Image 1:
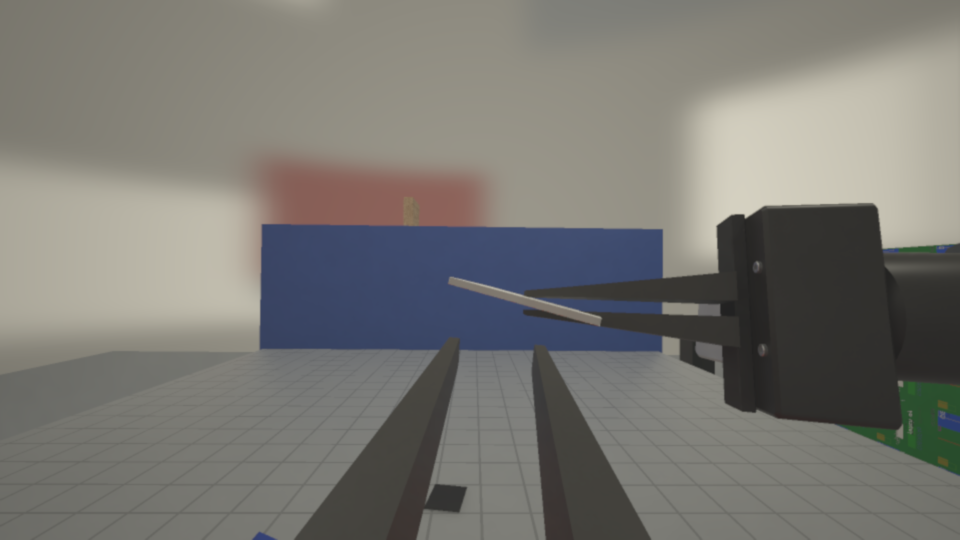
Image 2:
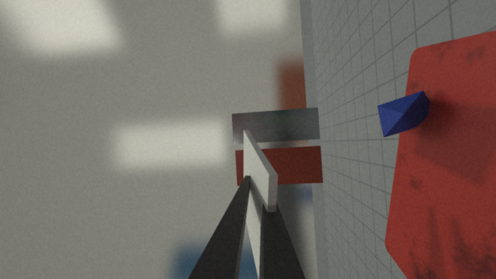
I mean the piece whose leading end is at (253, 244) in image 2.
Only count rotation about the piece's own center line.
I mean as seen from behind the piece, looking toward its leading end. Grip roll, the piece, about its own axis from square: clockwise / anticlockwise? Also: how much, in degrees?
14 degrees anticlockwise

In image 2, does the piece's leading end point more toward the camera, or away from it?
away

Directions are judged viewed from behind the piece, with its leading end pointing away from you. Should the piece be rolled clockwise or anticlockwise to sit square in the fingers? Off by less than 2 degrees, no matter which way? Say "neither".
clockwise
